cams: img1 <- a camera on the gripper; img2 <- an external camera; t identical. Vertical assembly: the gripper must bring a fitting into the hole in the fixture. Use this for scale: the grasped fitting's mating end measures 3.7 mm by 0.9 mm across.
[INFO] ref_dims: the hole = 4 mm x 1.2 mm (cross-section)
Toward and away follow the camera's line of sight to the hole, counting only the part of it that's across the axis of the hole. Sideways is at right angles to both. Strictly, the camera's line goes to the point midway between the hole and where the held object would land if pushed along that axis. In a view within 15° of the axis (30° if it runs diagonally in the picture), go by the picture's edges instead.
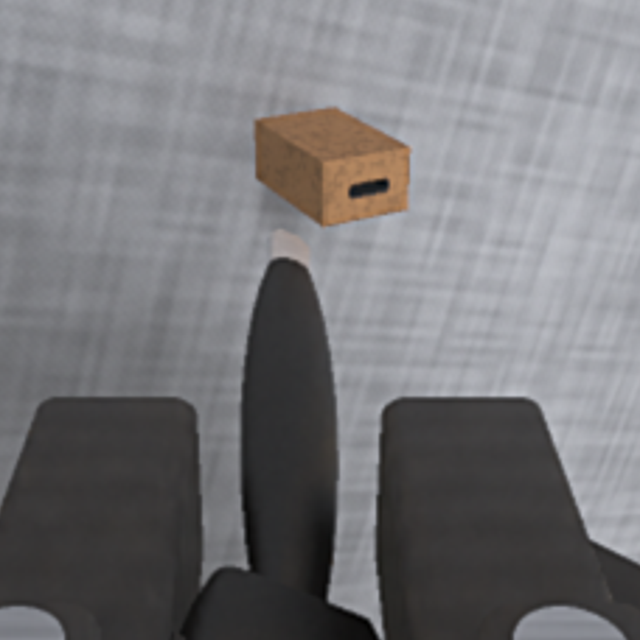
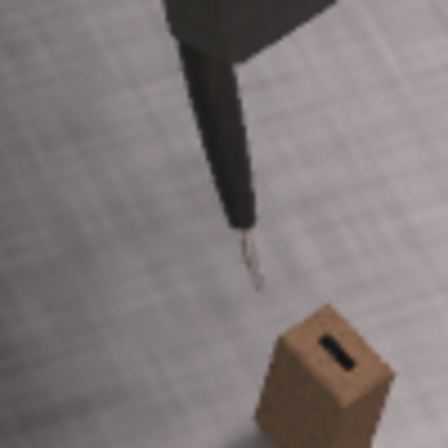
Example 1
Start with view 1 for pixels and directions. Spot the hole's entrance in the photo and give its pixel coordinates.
(369, 188)
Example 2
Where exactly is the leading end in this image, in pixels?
(289, 235)
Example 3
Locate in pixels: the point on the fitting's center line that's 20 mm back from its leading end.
(289, 352)
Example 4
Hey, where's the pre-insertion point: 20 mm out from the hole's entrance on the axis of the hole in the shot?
(502, 271)
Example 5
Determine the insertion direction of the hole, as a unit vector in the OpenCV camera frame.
[-0.45, -0.38, 0.81]
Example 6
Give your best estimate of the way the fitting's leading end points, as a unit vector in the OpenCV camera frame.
[0.00, -0.45, 0.89]
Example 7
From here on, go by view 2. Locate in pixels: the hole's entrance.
(337, 352)
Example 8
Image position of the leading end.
(256, 283)
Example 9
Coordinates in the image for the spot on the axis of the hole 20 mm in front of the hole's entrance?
(376, 229)
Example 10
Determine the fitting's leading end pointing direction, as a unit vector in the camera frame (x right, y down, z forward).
[0.22, 0.79, 0.57]
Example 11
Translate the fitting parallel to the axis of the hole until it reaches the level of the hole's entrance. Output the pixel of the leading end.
(253, 294)
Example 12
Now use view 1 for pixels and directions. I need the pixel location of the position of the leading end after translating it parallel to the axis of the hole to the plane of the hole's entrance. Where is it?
(279, 227)
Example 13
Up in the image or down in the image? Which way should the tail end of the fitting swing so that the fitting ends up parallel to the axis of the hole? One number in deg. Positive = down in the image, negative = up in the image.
-18
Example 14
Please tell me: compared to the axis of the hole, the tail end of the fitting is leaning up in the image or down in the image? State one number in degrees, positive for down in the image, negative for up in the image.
18
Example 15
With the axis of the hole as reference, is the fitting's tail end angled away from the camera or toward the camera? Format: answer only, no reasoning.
toward
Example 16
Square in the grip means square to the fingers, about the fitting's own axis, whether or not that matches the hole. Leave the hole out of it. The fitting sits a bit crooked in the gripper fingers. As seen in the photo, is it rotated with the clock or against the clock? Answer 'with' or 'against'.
with
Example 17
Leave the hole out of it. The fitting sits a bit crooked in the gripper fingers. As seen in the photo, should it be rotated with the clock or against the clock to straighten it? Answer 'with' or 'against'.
against
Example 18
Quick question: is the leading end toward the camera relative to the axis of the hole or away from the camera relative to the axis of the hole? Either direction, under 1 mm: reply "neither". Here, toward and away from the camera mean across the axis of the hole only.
toward
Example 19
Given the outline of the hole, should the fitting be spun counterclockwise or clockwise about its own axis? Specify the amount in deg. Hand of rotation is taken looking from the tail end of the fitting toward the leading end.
27° counterclockwise
